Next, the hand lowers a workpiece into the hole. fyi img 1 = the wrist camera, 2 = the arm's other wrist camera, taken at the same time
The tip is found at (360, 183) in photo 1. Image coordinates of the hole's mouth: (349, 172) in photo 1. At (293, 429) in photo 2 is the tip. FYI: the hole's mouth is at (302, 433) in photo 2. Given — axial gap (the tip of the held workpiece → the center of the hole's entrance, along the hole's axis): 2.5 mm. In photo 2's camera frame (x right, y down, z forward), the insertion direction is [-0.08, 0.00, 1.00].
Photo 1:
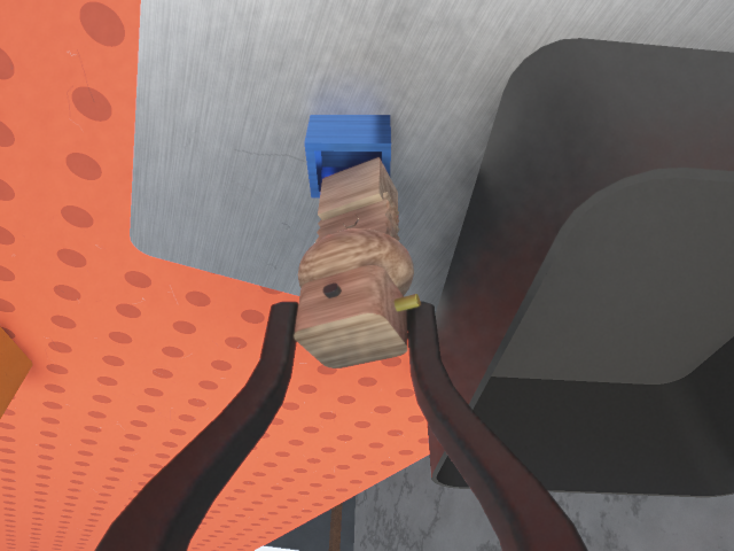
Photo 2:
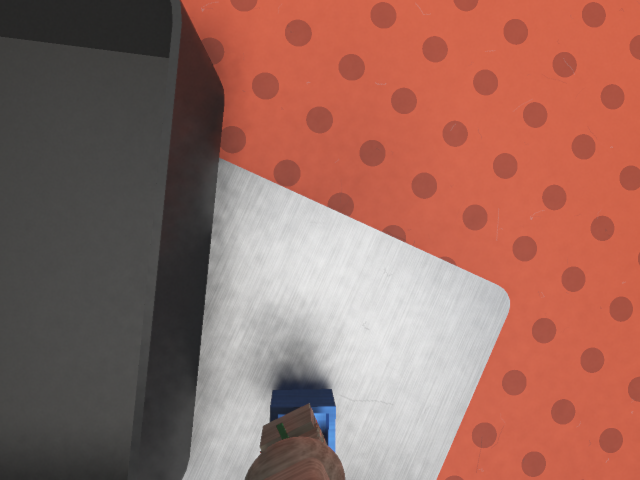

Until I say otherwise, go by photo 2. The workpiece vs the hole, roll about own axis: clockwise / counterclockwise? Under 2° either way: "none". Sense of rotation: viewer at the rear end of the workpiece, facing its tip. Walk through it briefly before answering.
Across its tip, its midline runs from (271, 440) to (315, 419)
Matched to the hole, that would run from (269, 430) to (317, 429)
So it's rolled about 25° counterclockwise
So: counterclockwise
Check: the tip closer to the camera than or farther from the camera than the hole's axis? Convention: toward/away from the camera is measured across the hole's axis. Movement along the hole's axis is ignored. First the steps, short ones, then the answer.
Photo 2: tip at (293, 429), hole at (302, 433)
Photo 1: tip at (360, 183), hole at (349, 172)
Let g be the gap along the axis, d the offset away from photo 2's camera, and s the offset to the right in photo 2
s ≈ -3.8 mm
In photo 2 it looks -1.4 mm out along the axis: 0.46 g + 0.89 d + 0.02 s = -1.4
In photo 1 it looks 3.3 mm out along the axis: 0.58 g - 0.81 d + 0.11 s = 3.3
Solving: g = 2.5 mm, d = -2.8 mm
So: closer
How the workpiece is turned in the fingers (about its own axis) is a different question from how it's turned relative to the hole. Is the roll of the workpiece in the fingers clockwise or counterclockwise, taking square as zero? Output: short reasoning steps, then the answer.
Across its tip, its midline runs from (271, 440) to (315, 419)
Square in the fingers, that would run from (269, 430) to (317, 429)
So it's rolled about 25° counterclockwise
So: counterclockwise
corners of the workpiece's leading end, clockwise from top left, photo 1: (324, 177), (378, 157), (395, 189), (344, 206)
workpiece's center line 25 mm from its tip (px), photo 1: (357, 236)
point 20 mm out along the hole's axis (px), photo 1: (346, 210)
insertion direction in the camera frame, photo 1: [0.01, -0.73, 0.68]
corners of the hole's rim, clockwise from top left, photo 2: (276, 414), (328, 413), (328, 451), (276, 453)
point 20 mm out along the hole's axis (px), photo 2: (303, 461)
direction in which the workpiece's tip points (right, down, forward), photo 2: [-0.09, 0.04, 1.00]
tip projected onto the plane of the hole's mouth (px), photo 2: (293, 426)
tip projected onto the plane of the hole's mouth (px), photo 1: (360, 179)
